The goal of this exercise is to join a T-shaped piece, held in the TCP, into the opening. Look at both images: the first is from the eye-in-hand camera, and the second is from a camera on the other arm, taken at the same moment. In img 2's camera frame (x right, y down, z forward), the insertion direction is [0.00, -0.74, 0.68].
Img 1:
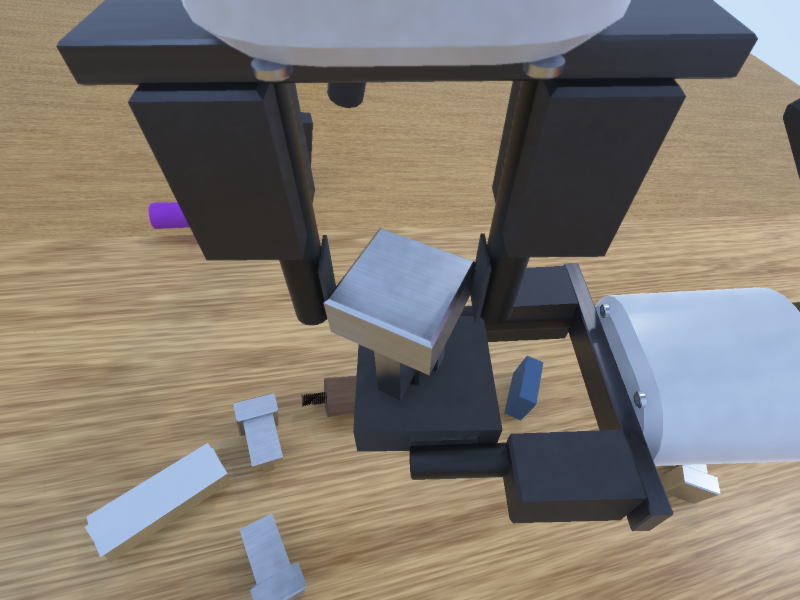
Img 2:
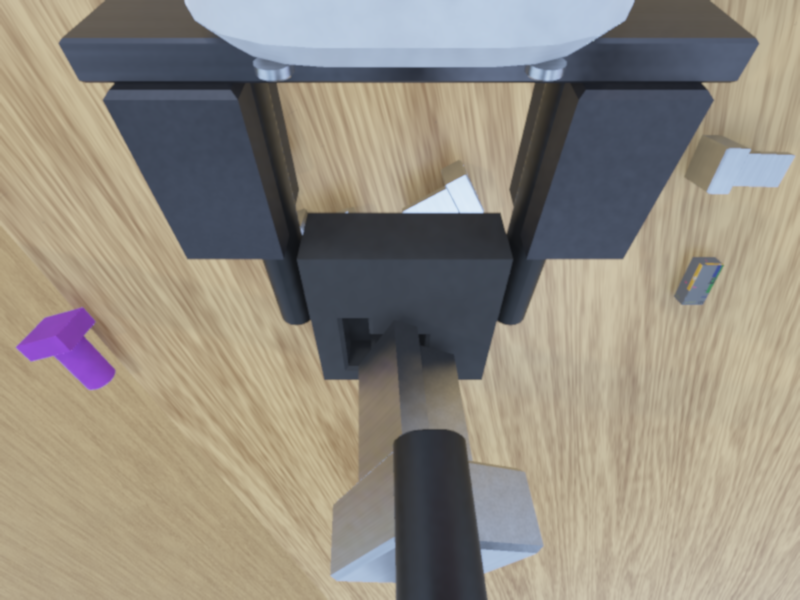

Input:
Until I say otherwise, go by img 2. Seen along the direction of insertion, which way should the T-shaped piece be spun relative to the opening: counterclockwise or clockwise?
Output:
It should be spun counterclockwise.
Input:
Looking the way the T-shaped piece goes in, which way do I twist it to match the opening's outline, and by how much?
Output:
Counterclockwise, 27°
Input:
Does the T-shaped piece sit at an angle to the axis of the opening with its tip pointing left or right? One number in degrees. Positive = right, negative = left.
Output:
-3
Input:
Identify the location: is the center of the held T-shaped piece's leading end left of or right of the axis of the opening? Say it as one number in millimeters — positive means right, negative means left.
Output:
6.7
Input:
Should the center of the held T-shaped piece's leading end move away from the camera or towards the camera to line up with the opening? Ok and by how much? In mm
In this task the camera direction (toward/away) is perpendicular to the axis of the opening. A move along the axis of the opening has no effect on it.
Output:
0.0 mm
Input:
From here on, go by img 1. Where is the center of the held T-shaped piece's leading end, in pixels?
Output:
(403, 369)
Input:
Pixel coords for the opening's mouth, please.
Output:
(403, 356)
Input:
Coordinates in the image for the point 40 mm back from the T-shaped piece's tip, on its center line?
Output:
(403, 297)
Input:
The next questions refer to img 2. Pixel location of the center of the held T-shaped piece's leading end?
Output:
(411, 353)
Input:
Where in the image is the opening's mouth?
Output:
(385, 346)
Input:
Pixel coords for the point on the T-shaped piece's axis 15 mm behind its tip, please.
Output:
(416, 407)
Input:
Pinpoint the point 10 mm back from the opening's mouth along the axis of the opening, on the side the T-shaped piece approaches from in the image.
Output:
(384, 380)
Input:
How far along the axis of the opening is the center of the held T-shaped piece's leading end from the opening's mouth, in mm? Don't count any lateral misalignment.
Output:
2.3 mm
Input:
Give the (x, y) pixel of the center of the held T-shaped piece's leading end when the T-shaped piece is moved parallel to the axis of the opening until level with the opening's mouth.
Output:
(411, 346)
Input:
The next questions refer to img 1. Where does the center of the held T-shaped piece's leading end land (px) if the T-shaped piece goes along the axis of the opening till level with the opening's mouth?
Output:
(403, 373)
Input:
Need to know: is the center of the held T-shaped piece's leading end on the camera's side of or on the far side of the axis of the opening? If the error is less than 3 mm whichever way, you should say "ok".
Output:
Camera's side
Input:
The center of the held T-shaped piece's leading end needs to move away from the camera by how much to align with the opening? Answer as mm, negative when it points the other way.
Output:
6.7
